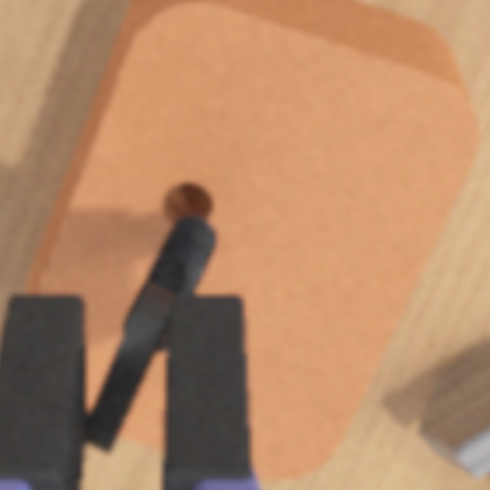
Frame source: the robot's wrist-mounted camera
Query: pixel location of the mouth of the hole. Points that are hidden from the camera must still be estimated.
(187, 205)
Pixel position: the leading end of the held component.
(194, 235)
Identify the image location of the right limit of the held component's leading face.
(218, 239)
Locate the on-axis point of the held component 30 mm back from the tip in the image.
(117, 394)
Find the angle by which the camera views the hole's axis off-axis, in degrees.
30.1°
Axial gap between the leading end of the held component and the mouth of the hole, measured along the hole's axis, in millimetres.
4 mm
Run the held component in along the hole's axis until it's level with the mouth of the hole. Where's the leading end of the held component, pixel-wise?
(195, 219)
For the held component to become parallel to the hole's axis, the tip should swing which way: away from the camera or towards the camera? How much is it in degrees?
away, 2.2°
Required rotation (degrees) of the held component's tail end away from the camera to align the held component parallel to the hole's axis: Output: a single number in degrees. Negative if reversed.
-2.2
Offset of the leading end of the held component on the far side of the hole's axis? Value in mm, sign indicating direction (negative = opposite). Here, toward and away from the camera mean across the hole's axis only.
2
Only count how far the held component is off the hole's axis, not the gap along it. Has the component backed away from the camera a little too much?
Yes
